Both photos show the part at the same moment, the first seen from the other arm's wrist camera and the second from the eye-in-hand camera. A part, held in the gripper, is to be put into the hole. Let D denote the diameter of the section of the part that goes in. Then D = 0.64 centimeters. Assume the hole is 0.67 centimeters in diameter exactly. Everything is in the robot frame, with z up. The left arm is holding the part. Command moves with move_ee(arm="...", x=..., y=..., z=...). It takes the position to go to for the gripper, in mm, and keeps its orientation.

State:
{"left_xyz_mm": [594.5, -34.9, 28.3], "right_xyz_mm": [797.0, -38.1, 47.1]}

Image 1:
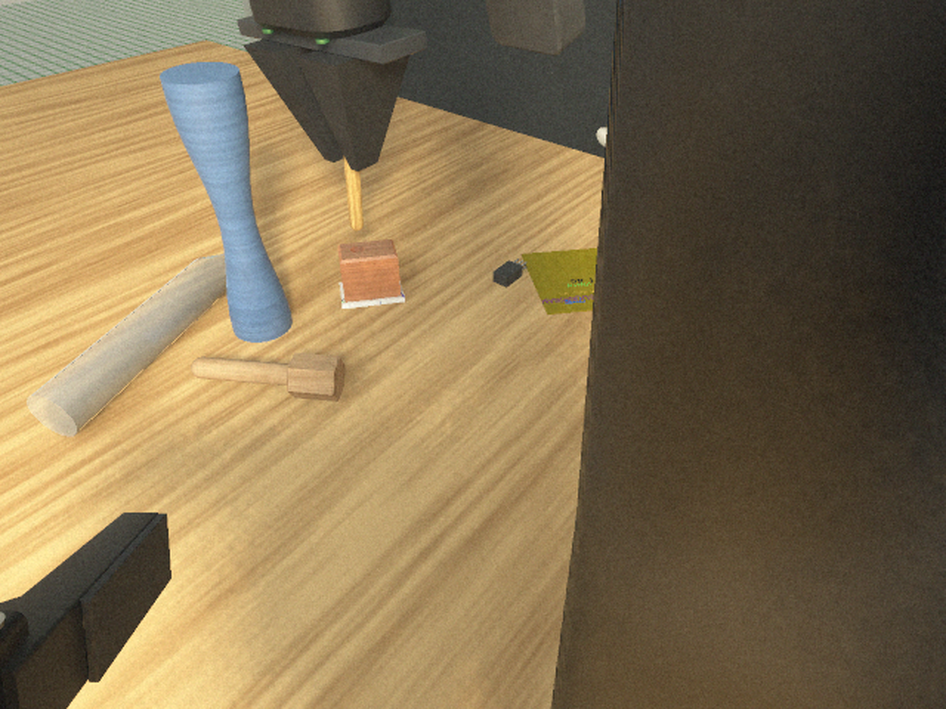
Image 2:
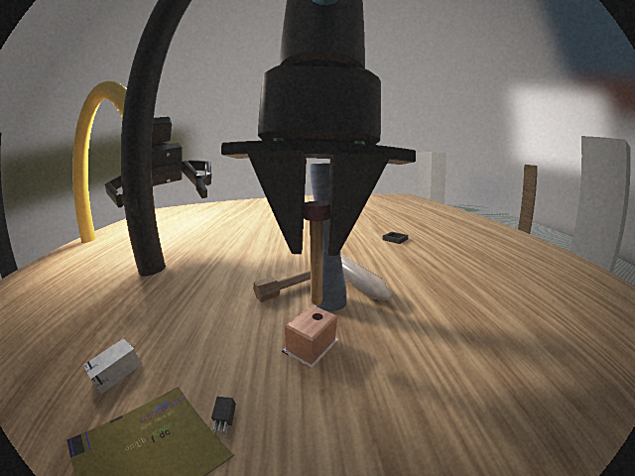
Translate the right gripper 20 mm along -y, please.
move_ee(arm="right", x=797.0, y=-58.1, z=47.1)
